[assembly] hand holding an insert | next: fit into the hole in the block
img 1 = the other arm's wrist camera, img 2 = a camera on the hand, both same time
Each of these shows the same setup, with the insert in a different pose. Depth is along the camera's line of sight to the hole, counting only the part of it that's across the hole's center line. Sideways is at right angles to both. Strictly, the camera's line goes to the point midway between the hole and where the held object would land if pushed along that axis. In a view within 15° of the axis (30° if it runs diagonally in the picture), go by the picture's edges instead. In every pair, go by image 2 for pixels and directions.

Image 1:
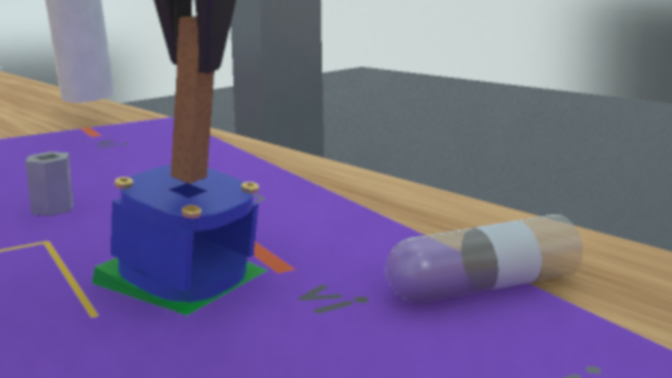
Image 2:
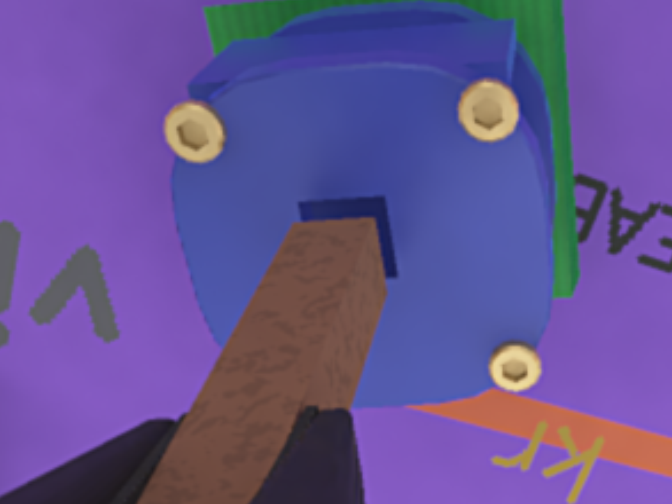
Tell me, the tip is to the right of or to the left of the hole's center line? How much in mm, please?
0.0 mm

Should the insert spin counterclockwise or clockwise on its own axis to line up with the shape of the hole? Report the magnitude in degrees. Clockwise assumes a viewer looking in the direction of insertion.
0.0 degrees

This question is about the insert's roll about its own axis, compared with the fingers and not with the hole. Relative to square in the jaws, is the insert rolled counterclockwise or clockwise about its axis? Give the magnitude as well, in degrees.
0.0 degrees

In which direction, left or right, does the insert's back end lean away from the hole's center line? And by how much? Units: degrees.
0.0 degrees

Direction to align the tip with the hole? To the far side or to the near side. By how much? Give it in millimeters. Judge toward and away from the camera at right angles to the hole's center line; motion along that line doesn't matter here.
0.0 mm

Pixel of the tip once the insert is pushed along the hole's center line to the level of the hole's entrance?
[348, 240]

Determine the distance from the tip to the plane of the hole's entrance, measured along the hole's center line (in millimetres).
4.8 mm

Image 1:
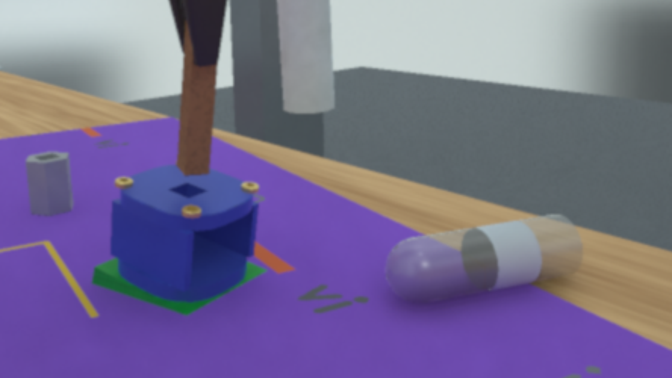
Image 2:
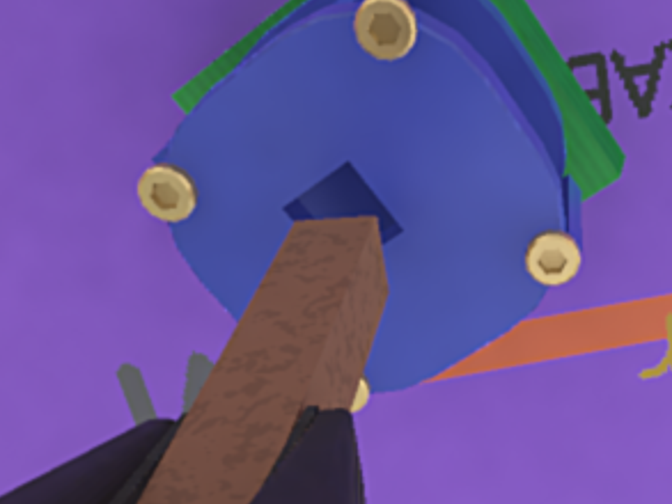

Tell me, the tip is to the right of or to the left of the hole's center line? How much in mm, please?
right, 1.7 mm

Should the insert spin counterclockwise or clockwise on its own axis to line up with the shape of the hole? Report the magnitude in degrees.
counterclockwise, 30.0 degrees

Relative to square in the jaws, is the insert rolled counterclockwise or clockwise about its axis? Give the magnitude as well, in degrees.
0.0 degrees

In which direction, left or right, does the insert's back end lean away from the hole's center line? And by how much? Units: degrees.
left, 0.1 degrees

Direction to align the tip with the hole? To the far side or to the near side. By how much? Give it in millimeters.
near side, 0.9 mm

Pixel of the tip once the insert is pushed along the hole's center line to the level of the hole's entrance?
[353, 232]

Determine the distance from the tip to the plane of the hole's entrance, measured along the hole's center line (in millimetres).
6.9 mm

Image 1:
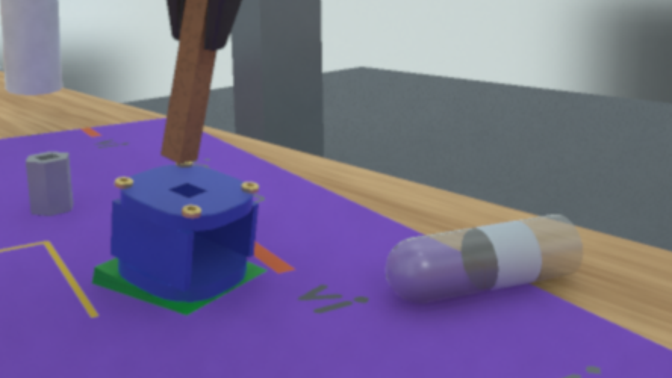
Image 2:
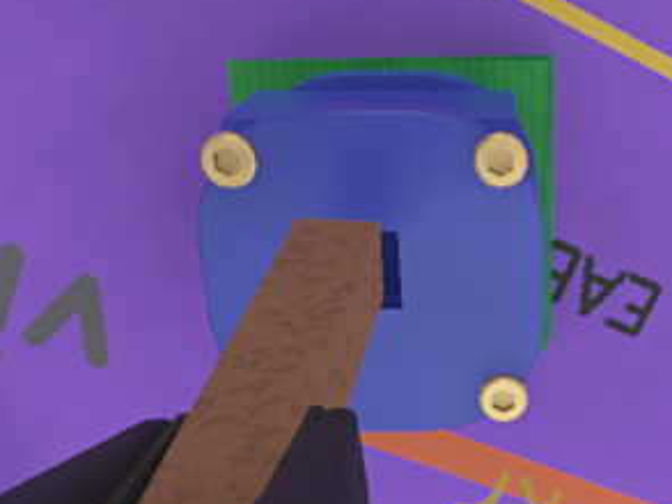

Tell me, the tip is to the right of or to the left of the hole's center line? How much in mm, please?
left, 2.6 mm

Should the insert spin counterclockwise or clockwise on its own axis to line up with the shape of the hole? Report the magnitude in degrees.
counterclockwise, 1.7 degrees

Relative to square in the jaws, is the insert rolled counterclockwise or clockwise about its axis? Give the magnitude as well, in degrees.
clockwise, 6.5 degrees

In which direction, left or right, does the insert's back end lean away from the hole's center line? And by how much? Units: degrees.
left, 0.1 degrees

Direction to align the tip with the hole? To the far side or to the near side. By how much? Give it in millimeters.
far side, 5.3 mm

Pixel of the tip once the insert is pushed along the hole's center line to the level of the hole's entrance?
[355, 224]

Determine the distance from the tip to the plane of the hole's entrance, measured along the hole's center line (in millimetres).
13.5 mm

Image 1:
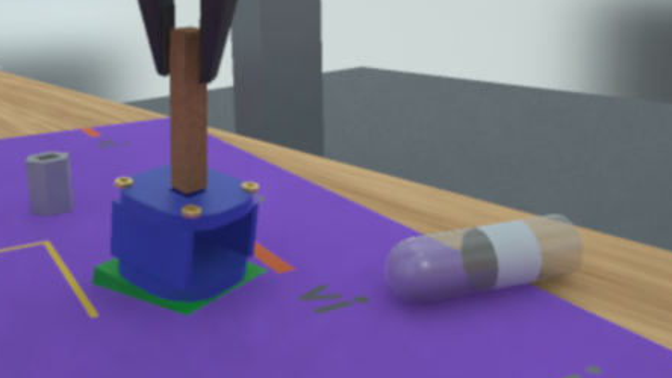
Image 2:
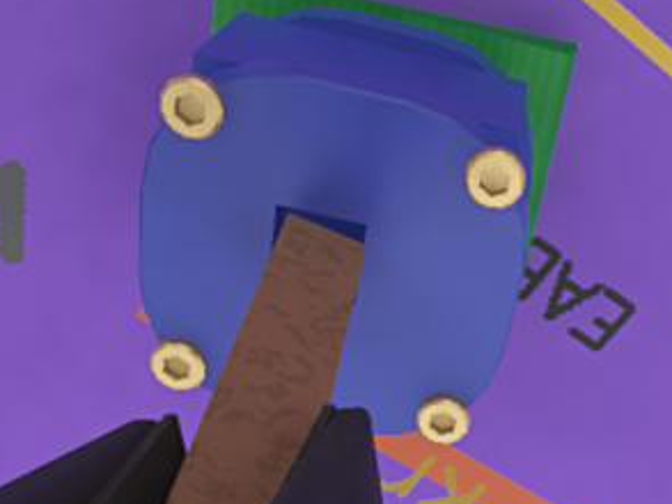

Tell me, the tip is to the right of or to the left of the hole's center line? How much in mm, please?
right, 0.2 mm

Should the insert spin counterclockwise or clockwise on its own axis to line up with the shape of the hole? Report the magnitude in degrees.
counterclockwise, 12.5 degrees

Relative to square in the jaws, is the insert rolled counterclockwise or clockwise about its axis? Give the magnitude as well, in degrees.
clockwise, 30.1 degrees

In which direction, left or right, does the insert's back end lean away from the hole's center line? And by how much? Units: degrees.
right, 2.8 degrees

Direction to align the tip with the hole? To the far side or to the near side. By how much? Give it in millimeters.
near side, 0.4 mm

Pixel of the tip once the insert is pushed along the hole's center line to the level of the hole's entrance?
[316, 260]

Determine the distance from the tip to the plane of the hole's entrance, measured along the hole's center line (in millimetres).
0.8 mm

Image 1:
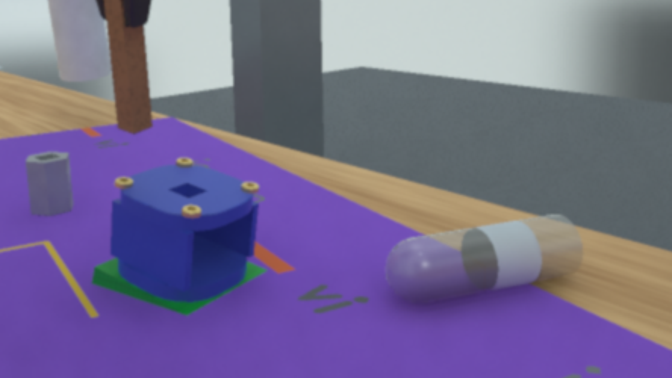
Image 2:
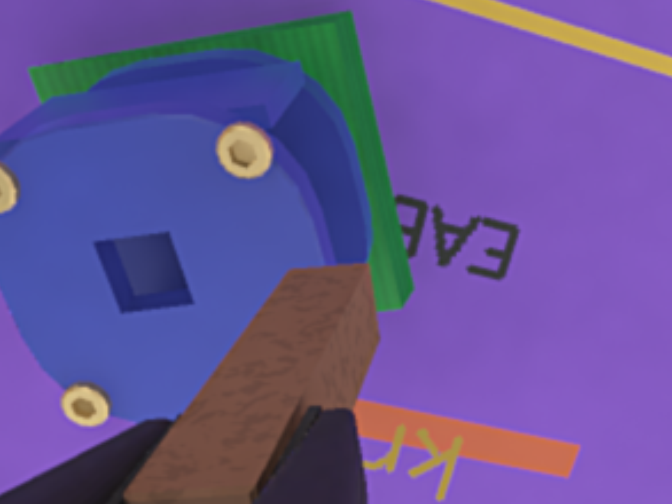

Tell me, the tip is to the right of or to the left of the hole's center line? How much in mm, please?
right, 20.8 mm

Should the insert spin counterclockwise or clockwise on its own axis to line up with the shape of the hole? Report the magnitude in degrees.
counterclockwise, 3.7 degrees

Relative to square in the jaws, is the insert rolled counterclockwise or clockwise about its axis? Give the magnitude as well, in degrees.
counterclockwise, 0.1 degrees

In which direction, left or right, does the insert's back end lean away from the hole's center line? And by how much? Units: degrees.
left, 3.5 degrees

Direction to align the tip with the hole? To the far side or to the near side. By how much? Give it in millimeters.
far side, 18.8 mm

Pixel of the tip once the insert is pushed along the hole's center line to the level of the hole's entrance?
[357, 250]

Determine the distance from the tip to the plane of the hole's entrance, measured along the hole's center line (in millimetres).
15.5 mm
